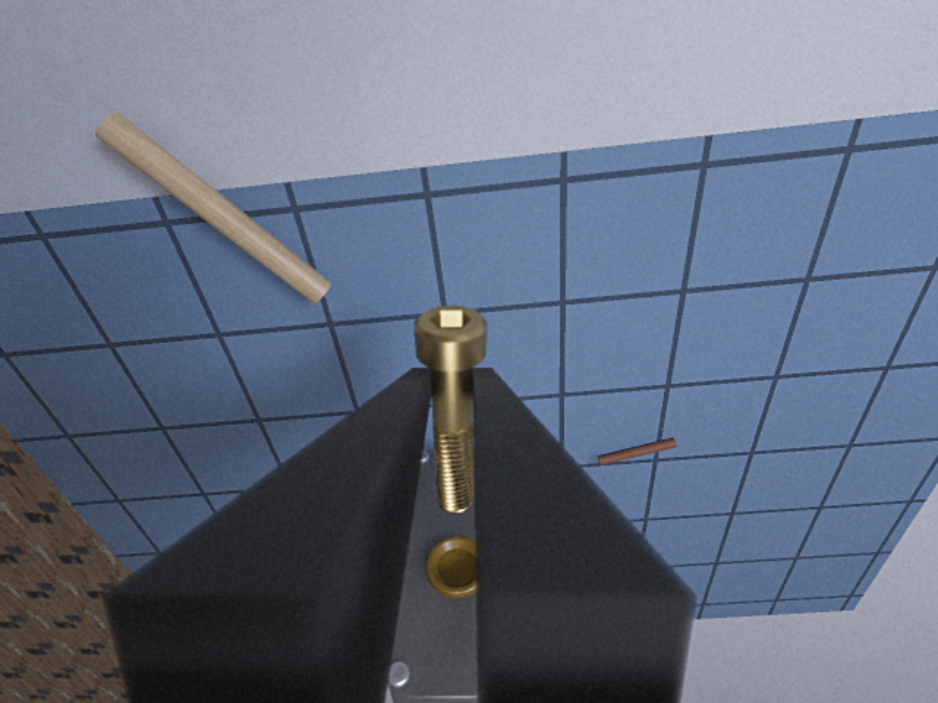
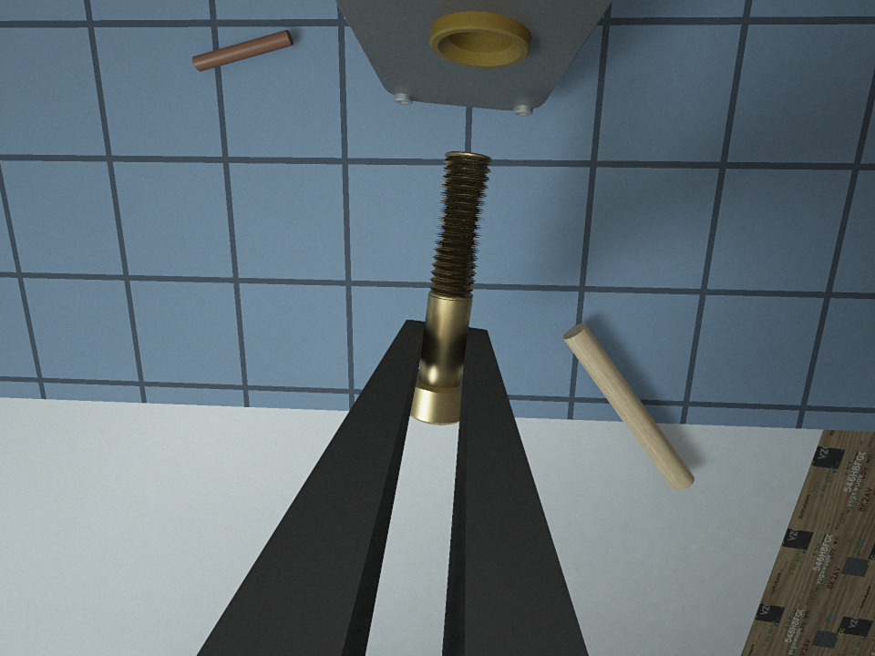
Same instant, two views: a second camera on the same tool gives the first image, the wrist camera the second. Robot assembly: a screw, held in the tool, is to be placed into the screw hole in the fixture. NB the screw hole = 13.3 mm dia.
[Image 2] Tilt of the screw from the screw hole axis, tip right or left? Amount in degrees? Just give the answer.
1° right
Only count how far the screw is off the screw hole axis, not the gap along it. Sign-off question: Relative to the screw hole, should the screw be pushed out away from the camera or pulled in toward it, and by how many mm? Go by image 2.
In toward the camera, 10.4 mm
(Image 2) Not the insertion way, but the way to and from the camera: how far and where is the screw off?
10.4 mm too far from the camera
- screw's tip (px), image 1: [454, 499]
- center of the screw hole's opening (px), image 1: [457, 562]
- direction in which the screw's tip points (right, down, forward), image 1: [0.00, 0.84, 0.54]
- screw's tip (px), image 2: [468, 155]
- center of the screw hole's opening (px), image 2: [479, 50]
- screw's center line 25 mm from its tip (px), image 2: [455, 259]
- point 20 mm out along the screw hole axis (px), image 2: [467, 152]
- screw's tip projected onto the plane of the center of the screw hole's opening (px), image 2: [478, 68]
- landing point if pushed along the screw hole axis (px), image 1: [456, 535]
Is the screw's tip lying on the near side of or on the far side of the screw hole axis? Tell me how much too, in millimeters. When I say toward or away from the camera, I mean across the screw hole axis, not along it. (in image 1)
10.4 mm to the far side
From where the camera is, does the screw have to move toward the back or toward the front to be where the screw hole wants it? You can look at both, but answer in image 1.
front
